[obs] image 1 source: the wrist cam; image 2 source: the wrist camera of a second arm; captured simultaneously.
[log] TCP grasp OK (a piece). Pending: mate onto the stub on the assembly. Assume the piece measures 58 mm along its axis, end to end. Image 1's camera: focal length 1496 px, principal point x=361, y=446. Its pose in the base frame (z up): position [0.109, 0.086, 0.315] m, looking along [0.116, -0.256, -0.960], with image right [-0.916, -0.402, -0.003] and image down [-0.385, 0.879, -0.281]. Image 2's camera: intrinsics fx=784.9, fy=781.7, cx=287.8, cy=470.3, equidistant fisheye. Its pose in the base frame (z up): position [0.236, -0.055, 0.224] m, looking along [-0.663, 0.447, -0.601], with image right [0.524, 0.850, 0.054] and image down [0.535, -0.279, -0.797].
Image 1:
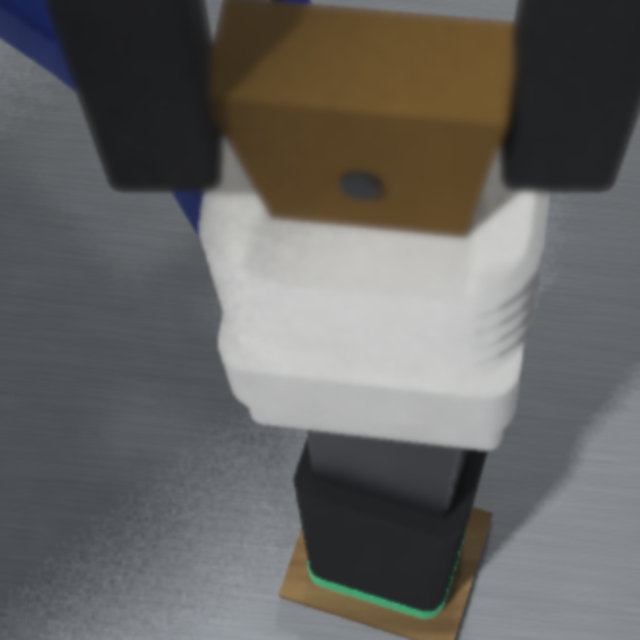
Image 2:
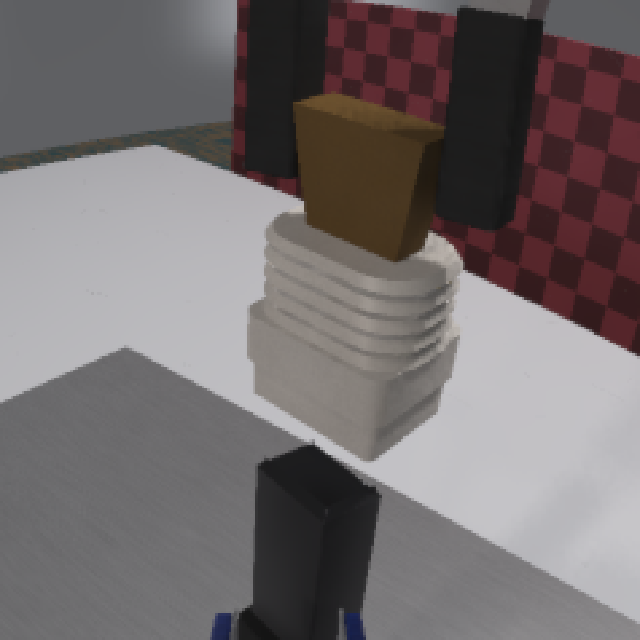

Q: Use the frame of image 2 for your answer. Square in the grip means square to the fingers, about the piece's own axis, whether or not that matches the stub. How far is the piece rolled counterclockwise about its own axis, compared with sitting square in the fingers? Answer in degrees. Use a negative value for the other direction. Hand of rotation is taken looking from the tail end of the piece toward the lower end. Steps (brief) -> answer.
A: Across its lower end, its midline runs from x=289, y=368 to x=407, y=436
Square in the fingers, that would run from x=283, y=372 to x=413, y=431
So it's rolled about 8° clockwise
Answer: -8

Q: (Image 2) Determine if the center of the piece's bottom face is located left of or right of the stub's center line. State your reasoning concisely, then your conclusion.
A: Lower end at x=345, y=400, stub at x=319, y=472
Gap along the axis ≈ 16.0 mm
Pushed straight on, it lands at x=338, y=465
Its miss has a component of 18.6 px right
Scale that way ≈ 4.8 px/mm
Offset = 18.6 / 4.8 = 3.9 mm
Answer: right

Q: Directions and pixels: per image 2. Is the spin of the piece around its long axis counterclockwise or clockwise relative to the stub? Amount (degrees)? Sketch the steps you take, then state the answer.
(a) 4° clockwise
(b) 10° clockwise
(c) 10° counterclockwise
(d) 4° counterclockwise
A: Across its lower end, its midline runs from x=289, y=368 to x=407, y=436
Matched to the stub, that would run from x=298, y=363 to x=398, y=442
So it's rolled about 10° counterclockwise
Answer: c

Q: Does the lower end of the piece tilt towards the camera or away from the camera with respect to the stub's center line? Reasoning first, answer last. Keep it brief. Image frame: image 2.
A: Lower end at x=345, y=400
50 mm back along its center line: x=370, y=162
If it were straight, that would be at x=371, y=153
The difference has a component of 7.4 px towards the camera
At about 1.37 px/mm, that's 7.4 / 1.37 = 5.4 mm
Its tail end leans asin(5.4 / 50) = 6° that way, so its lower end points away from the camera
Answer: away

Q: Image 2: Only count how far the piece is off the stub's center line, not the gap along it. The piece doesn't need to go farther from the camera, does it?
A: No, it doesn't.

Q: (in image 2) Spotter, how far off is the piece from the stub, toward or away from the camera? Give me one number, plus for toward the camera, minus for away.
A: -3.4 mm
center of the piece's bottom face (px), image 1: x=386, y=350
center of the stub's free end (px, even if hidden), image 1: x=398, y=357
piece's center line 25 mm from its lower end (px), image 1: x=378, y=249
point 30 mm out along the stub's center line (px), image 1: x=403, y=268
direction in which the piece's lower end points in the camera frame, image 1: [0.05, 0.37, 0.93]
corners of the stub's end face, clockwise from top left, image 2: x=261, y=458, x=313, y=438, x=378, y=487, x=325, y=512
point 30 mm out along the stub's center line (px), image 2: x=331, y=344
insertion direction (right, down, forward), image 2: [-0.05, 0.80, 0.60]
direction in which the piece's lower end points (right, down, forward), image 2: [-0.04, 0.73, 0.68]
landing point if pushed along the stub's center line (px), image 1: x=385, y=392

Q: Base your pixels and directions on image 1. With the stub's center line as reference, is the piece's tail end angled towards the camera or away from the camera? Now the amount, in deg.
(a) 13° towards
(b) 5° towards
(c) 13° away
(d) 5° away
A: d
